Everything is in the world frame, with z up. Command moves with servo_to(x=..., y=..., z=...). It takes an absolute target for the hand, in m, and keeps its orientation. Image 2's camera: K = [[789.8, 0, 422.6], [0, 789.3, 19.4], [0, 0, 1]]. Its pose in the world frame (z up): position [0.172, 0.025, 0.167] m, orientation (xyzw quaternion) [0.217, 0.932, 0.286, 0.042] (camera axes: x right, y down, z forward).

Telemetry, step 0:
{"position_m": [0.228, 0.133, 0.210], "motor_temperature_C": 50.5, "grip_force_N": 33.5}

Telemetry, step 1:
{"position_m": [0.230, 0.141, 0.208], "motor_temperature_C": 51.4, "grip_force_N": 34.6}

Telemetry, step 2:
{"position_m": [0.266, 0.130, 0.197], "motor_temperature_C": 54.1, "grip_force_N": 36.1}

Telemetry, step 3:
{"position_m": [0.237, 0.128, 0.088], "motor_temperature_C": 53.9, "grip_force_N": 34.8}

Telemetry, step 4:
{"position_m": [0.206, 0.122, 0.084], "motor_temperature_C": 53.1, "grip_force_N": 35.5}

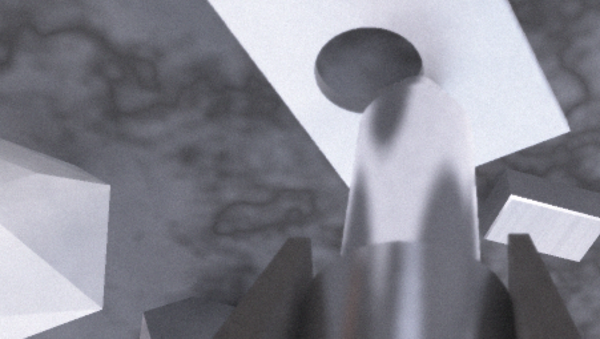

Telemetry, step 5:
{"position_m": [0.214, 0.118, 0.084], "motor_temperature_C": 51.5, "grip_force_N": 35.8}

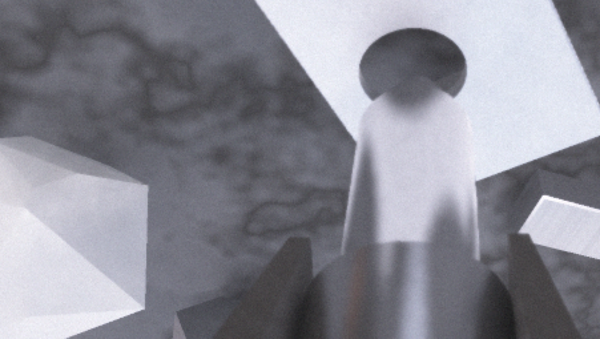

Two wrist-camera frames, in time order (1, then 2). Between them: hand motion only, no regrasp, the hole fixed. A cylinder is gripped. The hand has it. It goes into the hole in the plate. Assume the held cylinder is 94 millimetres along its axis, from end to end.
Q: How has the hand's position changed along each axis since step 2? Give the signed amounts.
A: [-0.052, -0.012, -0.113]
